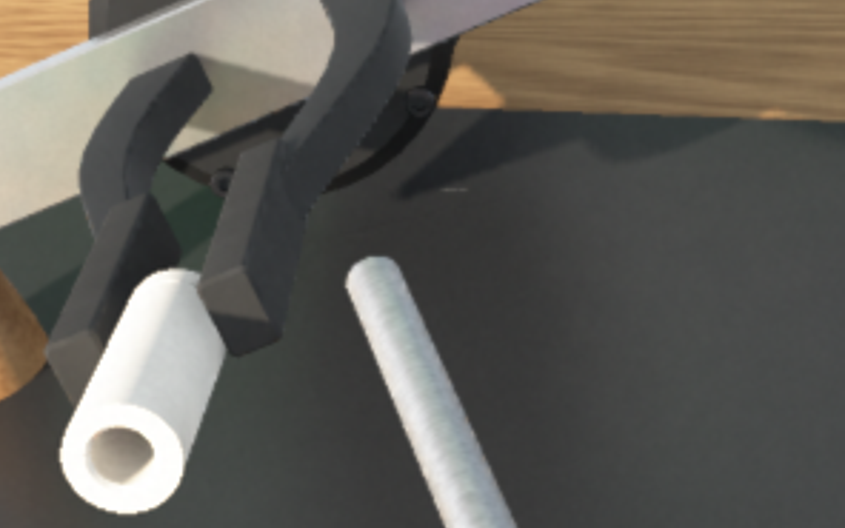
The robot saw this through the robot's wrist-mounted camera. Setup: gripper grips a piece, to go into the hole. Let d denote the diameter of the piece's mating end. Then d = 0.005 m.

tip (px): (373, 279)
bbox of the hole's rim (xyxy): [89, 429, 155, 488]
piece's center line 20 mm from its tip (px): (428, 405)
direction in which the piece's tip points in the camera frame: [-0.29, -0.47, 0.83]
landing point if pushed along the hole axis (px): (374, 275)

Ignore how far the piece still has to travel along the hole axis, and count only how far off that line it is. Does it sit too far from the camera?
No.

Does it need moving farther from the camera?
Yes.

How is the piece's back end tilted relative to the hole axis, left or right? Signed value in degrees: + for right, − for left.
20

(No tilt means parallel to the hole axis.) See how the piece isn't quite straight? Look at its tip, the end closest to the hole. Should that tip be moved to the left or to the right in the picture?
Right

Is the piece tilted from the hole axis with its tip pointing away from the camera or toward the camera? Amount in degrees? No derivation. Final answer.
3° toward
